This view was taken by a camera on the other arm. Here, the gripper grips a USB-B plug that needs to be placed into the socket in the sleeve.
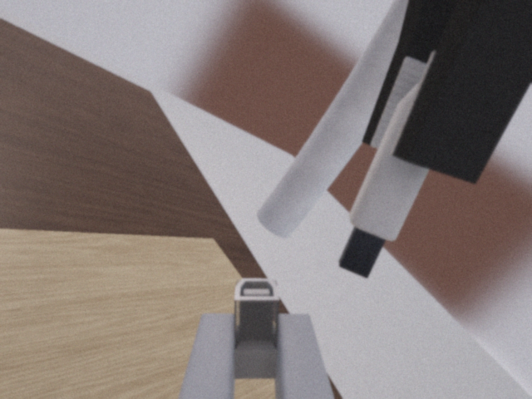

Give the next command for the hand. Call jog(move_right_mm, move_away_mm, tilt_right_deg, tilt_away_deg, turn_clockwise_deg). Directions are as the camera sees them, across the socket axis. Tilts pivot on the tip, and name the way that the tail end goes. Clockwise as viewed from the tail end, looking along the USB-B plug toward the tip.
jog(-24.5, -10.4, -18, -6, -13)
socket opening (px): [256, 288]
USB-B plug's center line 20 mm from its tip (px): [382, 201]
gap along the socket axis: 2.7 mm
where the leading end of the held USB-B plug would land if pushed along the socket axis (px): [351, 277]
